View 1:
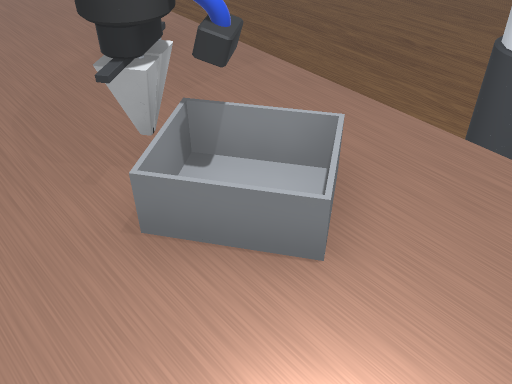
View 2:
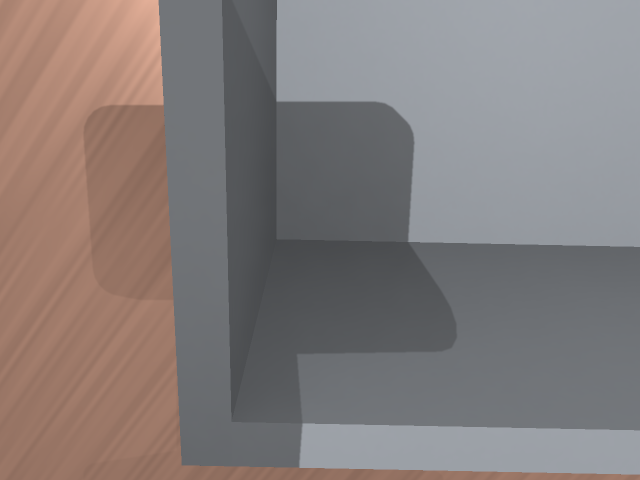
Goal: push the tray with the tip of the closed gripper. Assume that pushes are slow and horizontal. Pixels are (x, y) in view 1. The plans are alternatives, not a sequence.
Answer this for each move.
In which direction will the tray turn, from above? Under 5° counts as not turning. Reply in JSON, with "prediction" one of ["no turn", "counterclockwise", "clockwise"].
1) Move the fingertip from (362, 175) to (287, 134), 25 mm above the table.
{"prediction": "counterclockwise"}
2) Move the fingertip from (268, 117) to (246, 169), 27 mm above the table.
{"prediction": "no turn"}
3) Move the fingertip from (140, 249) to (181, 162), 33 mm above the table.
{"prediction": "clockwise"}
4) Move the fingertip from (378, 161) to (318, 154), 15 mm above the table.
{"prediction": "counterclockwise"}
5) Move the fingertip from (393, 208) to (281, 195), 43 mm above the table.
{"prediction": "clockwise"}
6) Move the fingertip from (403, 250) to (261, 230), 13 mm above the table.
{"prediction": "clockwise"}
